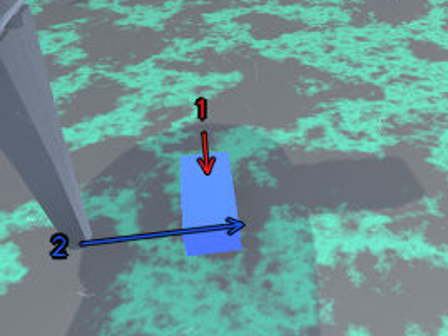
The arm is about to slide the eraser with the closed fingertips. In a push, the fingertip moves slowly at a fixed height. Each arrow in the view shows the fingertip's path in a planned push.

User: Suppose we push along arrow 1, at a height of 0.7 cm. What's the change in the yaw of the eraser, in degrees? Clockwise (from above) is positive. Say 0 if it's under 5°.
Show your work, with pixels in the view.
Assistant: The push goes from (204, 133) to (207, 172).
In the view, it goes mostly down.
The center of mass is at (209, 199).
The push's line passes through the center of mass.
Pushing down, through the center of mass, slides it with almost no turn.
Answer: 0
